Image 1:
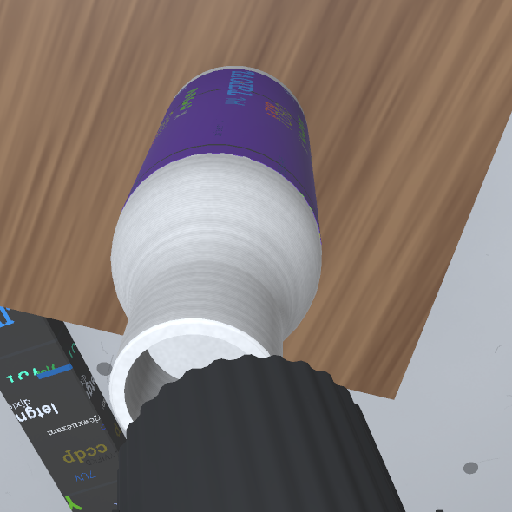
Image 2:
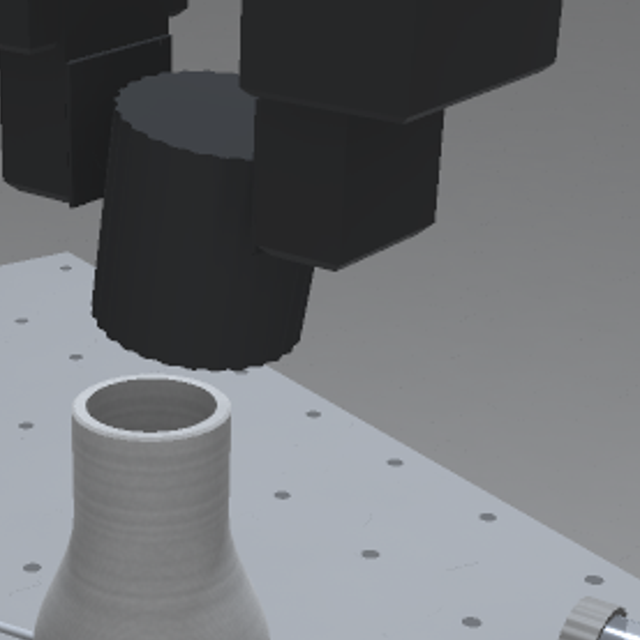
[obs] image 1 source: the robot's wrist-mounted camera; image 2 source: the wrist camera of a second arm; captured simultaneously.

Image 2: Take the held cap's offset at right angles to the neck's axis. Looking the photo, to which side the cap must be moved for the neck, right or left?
Left
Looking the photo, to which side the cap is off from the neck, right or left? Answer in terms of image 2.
Right
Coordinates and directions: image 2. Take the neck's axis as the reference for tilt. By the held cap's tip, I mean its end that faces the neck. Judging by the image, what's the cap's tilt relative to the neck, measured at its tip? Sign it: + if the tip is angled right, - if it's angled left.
-7°
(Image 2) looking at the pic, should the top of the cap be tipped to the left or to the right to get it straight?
left
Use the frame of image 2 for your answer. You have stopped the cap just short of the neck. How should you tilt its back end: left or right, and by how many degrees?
Left, 7°
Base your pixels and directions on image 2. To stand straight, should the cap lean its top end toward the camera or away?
away
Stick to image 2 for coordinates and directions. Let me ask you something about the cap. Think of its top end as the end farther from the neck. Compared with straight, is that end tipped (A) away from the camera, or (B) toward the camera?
B
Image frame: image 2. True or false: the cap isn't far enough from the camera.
True
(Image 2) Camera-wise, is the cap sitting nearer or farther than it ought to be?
nearer
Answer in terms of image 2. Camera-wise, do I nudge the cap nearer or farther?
farther
